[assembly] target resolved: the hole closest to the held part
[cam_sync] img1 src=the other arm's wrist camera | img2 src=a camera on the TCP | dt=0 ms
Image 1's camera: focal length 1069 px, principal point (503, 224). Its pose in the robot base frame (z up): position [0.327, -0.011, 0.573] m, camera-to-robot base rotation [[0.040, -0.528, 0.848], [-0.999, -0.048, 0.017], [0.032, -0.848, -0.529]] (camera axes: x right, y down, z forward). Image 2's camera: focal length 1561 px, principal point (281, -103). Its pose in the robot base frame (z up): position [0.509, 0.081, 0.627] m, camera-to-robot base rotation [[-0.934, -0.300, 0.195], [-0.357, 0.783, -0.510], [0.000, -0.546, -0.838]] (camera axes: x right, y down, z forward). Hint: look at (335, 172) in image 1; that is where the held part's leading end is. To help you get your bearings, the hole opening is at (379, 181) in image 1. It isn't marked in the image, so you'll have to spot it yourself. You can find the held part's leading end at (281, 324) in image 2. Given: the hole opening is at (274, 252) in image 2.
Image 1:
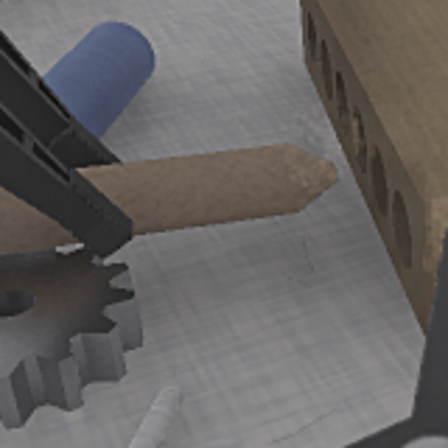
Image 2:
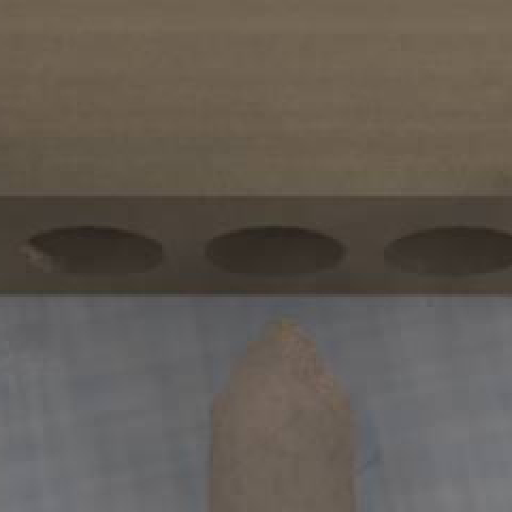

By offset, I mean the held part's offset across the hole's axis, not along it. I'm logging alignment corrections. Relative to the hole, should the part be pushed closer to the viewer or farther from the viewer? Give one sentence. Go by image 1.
It should be pushed farther from the viewer.
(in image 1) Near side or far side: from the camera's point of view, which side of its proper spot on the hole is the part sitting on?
Near side
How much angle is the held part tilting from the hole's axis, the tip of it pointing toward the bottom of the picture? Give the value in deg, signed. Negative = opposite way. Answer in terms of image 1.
0
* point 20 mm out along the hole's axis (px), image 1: (288, 193)
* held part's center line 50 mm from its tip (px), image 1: (91, 204)
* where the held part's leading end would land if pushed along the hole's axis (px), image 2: (281, 239)
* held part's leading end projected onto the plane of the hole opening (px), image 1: (379, 166)
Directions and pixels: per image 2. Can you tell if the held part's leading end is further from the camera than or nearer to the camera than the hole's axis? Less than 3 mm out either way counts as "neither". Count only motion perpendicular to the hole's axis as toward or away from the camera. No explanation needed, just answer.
nearer
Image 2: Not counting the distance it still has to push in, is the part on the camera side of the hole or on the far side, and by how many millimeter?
On the camera side, 4.2 mm.
